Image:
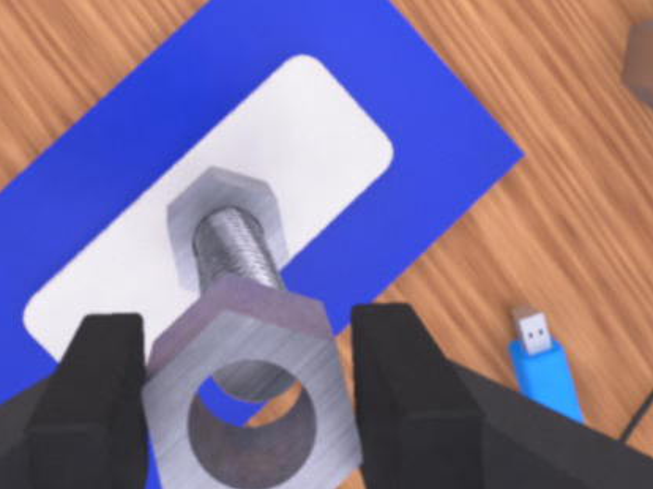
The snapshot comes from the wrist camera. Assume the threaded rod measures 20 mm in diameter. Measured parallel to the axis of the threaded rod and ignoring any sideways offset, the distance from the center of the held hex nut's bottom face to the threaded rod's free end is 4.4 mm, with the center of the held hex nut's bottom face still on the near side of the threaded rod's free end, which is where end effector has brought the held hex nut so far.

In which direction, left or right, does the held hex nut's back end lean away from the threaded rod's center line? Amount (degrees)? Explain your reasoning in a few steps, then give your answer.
Leading end at (248, 370)
10 mm back along its center line: (250, 400)
If it were straight, that would be at (256, 403)
The difference has a component of 4.8 px left
At about 5.96 px/mm, that's 4.8 / 5.96 = 0.8 mm
Its back end leans asin(0.8 / 10) = 5° that way, so its leading end points right
Answer: 5 degrees left

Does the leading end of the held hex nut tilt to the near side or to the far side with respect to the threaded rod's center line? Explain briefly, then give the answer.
If it were straight, the held hex nut would be seen about 30° from end-on
It's seen about 27° from end-on
Its back end leans 30 - 27 = 3° to the near side, so its leading end points to the far side
Answer: far side
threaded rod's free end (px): (257, 355)
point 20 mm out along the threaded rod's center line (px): (275, 422)
